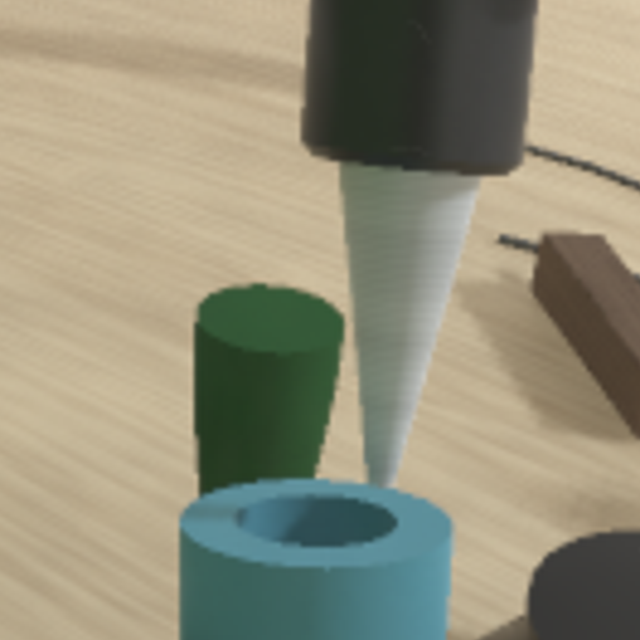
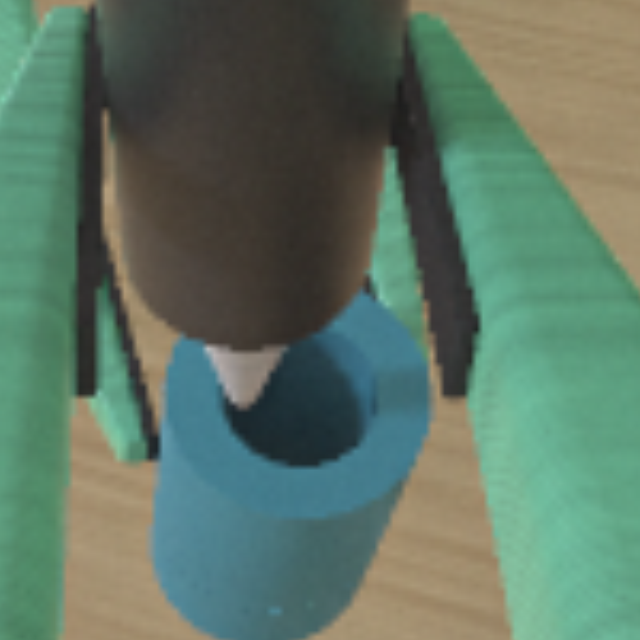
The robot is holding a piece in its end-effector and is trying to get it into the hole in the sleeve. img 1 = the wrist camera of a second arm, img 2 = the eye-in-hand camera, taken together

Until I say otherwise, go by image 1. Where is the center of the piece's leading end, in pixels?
x=380, y=483

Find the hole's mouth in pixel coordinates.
x=316, y=519

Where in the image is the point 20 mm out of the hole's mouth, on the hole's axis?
x=321, y=273

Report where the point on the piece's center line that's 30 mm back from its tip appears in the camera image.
x=415, y=108

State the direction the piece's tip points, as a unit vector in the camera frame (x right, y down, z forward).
[-0.06, 0.92, 0.38]

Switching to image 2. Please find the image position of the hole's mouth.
x=299, y=393

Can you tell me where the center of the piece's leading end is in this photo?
x=243, y=394

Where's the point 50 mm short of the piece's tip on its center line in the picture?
x=251, y=40

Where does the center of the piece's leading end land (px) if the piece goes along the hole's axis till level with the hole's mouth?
x=240, y=408

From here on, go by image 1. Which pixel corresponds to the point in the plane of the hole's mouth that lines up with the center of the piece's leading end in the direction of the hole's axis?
x=378, y=518

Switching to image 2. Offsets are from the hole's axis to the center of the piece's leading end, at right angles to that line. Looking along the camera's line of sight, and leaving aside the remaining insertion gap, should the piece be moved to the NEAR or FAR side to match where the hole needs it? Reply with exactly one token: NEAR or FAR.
FAR

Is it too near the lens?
Yes

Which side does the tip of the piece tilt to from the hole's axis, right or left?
Right

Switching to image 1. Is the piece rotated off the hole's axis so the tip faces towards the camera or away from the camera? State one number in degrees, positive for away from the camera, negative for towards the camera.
1

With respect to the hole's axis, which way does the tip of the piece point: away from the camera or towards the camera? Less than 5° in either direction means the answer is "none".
none

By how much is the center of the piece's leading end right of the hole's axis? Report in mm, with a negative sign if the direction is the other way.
5

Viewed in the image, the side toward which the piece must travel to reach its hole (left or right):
Left
